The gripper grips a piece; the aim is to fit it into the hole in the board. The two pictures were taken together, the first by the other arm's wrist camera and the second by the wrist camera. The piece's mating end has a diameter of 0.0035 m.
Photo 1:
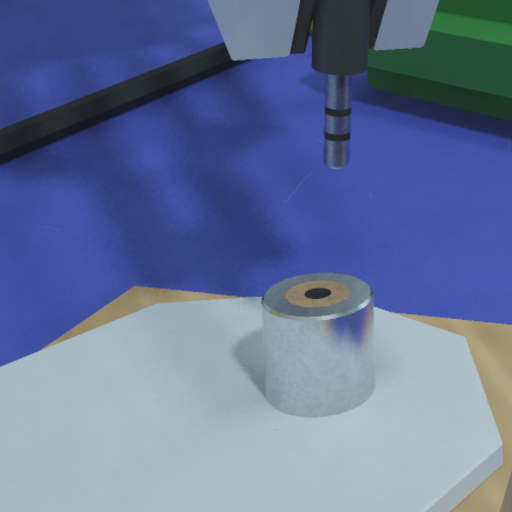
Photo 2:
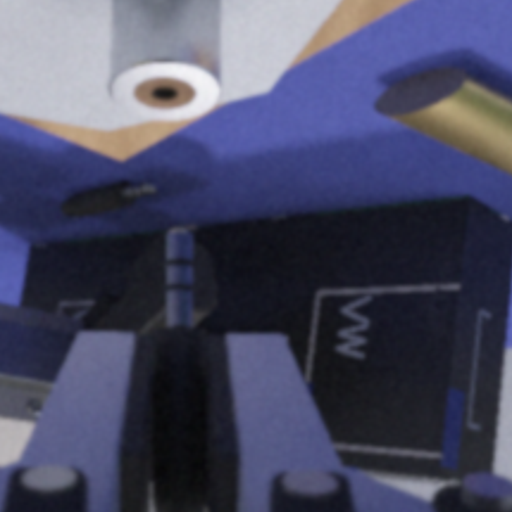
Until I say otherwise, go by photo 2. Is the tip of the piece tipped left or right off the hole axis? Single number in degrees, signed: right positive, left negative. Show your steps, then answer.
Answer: Tip at (178, 231)
30 mm back along its center line: (179, 450)
If it were straight, that would be at (175, 446)
The difference has a component of 4.1 px right
At about 7.71 px/mm, that's 4.1 / 7.71 = 0.5 mm
Its back end leans asin(0.5 / 30) = 1° that way, so its tip points left
Answer: -1
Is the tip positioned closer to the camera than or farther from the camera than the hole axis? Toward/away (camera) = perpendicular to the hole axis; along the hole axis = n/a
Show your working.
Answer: Photo 2: tip at (178, 231), hole at (165, 93)
Photo 1: tip at (336, 165), hole at (317, 293)
Let g be the gap along the axis, d the offset away from photo 2's camera, and s the offset to the right in photo 2
s ≈ 2.3 mm
In photo 2 it looks 18.5 mm out along the axis: 0.86 g + 0.51 d = 18.5
In photo 1 it looks 17.0 mm out along the axis: 0.91 g - 0.39 d + 0.12 s = 17.0
Solving: g = 19.7 mm, d = 3.1 mm
Answer: Farther
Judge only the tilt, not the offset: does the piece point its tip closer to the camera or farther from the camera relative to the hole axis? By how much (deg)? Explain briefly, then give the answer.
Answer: Tip at (178, 231)
30 mm back along its center line: (179, 450)
If it were straight, that would be at (175, 446)
The difference has a component of 6.0 px farther from the camera
At about 1.54 px/mm, that's 6.0 / 1.54 = 3.9 mm
Its back end leans asin(3.9 / 30) = 7° that way, so its tip points closer to the camera
Answer: 7° closer
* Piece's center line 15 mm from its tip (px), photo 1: (339, 60)
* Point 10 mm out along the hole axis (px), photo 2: (163, 157)
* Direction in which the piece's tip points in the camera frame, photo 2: [0.00, -0.98, 0.19]
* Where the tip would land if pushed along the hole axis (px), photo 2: (180, 105)
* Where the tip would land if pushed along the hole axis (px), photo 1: (340, 298)
